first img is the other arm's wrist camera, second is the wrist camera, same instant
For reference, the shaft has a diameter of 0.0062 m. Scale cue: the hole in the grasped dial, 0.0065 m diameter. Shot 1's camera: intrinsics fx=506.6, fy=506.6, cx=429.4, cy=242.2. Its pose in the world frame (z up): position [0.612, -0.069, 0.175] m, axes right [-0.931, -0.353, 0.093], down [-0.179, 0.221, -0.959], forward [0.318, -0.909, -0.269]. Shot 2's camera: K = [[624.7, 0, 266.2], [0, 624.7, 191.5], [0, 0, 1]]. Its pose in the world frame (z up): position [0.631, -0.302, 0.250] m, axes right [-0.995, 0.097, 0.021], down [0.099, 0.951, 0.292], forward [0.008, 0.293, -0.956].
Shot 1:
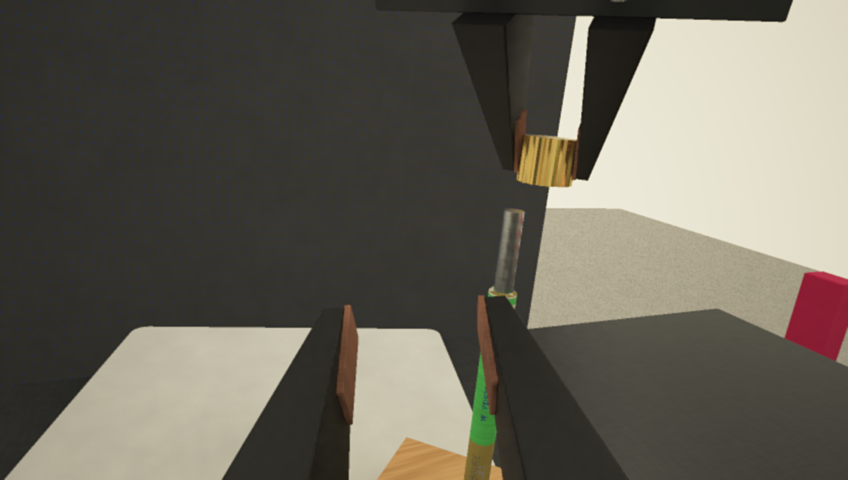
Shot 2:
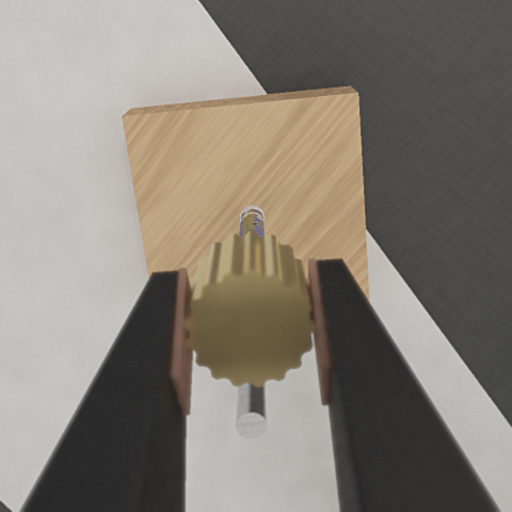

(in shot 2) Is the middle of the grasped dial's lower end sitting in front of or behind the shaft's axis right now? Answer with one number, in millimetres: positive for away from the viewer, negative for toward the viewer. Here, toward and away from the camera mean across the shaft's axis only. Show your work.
Shot 2: leading end at (250, 283), shaft at (251, 426)
Shot 1: leading end at (544, 182), shaft at (514, 210)
Let g be the gap along the axis, d the offset away from shot 2's camera, and s the offset to the right in shot 2
s ≈ -0.3 mm
In shot 2 it looks -23.2 mm out along the axis: 0.61 g + 0.79 d = -23.2
In shot 1 it looks 11.4 mm out along the axis: 0.98 g - 0.18 d - 0.05 s = 11.4
Solving: g = 5.5 mm, d = -33.6 mm
Answer: -33.6
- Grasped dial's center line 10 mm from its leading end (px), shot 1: (548, 154)
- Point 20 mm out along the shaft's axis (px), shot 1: (523, 144)
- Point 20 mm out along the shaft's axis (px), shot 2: (251, 503)
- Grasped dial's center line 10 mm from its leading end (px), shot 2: (250, 311)
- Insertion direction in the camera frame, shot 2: [-0.02, -0.29, 0.96]
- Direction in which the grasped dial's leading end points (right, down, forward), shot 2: [-0.02, -0.29, 0.96]
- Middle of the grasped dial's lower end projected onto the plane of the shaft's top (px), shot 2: (250, 271)
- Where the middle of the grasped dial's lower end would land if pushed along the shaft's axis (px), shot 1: (541, 197)
